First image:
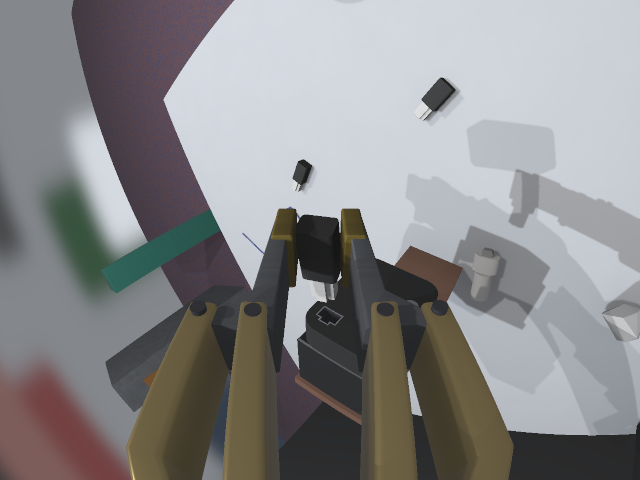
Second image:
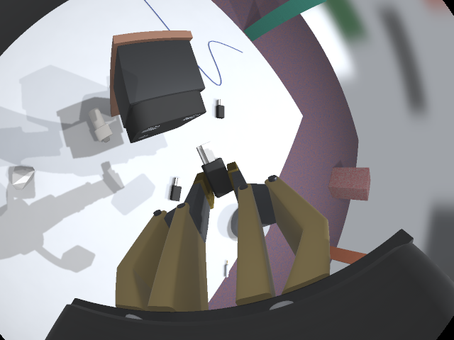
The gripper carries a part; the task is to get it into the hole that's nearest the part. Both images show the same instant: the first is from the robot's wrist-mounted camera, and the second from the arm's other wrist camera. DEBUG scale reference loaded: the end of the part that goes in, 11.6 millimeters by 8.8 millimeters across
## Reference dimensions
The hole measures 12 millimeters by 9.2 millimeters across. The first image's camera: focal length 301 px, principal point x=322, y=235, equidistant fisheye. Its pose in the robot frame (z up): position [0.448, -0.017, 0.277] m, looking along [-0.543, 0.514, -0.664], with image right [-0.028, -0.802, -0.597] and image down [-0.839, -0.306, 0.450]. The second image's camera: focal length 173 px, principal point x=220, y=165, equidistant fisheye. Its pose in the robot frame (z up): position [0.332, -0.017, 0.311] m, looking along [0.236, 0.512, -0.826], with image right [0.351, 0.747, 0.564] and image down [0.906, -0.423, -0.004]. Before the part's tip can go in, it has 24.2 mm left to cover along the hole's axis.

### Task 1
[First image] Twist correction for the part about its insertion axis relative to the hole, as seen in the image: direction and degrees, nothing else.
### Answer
clockwise 19°

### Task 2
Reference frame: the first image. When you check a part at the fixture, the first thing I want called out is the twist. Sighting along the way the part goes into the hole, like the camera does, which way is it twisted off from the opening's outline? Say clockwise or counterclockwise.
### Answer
counterclockwise

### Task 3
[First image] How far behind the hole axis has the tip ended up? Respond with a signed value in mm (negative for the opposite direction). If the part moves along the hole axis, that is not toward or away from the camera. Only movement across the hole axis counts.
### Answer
-6

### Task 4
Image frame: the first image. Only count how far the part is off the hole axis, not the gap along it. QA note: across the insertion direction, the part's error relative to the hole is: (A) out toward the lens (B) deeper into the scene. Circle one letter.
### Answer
A

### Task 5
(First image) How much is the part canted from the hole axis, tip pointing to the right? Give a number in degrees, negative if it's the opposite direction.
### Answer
6

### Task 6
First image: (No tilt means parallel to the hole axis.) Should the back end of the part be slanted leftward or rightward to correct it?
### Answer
It should be slanted rightward.

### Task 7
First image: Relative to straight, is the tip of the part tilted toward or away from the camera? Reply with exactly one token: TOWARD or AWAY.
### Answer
AWAY

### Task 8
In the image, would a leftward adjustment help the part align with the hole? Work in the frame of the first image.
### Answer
No

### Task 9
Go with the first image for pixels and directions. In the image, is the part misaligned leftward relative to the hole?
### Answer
Yes
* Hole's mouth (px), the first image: x=329, y=315
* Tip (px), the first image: x=325, y=293
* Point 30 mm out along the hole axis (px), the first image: x=331, y=277
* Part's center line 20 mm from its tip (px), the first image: x=321, y=265
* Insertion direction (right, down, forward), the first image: [-0.02, 0.82, 0.57]
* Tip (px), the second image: x=203, y=144
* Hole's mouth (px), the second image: x=191, y=117
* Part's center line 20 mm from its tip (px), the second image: x=213, y=167
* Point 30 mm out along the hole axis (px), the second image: x=202, y=151
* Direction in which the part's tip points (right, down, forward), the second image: [-0.41, -0.91, -0.11]
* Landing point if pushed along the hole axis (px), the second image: x=193, y=115
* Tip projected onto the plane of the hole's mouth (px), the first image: x=323, y=323
